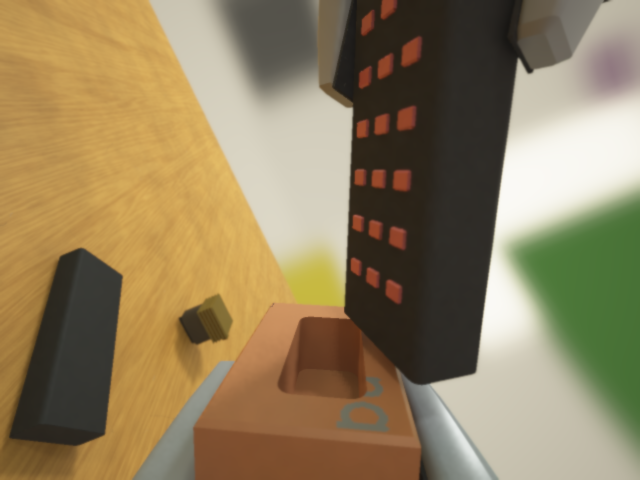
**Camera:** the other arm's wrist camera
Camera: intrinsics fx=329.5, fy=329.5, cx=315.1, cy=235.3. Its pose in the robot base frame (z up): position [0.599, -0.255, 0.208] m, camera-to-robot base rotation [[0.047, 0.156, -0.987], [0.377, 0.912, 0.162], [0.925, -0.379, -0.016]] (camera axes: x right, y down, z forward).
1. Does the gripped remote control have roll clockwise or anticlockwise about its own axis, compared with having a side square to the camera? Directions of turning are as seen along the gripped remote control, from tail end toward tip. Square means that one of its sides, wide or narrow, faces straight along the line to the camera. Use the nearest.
anticlockwise
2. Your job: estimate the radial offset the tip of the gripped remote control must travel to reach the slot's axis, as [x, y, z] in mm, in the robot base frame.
[-1.0, -7.6, -17.6]
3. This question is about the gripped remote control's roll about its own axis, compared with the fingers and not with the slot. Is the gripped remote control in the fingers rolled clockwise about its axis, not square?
yes
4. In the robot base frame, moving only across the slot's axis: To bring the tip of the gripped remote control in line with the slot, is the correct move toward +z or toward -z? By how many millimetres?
-z, 17.6 mm
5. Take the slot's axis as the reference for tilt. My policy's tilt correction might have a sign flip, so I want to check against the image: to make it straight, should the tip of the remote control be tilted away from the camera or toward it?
The tip should be tilted toward the camera.
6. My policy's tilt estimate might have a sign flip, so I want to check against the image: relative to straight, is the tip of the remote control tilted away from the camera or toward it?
The tip is tilted away from the camera.
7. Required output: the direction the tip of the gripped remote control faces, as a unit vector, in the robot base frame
[-0.05, 0.92, -0.40]
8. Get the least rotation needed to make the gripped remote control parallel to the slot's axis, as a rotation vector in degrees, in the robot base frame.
[0, -1, -2]
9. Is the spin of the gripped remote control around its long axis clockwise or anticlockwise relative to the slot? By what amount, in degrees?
anticlockwise, 24°
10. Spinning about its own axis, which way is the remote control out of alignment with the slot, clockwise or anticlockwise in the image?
It's out anticlockwise.
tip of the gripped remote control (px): (399, 336)
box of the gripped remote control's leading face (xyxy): [341, 304, 482, 388]
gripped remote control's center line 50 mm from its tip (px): (414, 140)
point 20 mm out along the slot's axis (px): (328, 275)
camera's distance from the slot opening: 9.3 cm
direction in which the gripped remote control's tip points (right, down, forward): [-0.02, 0.98, 0.20]
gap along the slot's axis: 3.8 mm
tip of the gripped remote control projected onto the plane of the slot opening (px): (398, 349)
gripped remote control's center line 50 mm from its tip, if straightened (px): (412, 141)
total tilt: 3°
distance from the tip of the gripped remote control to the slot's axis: 19.2 mm
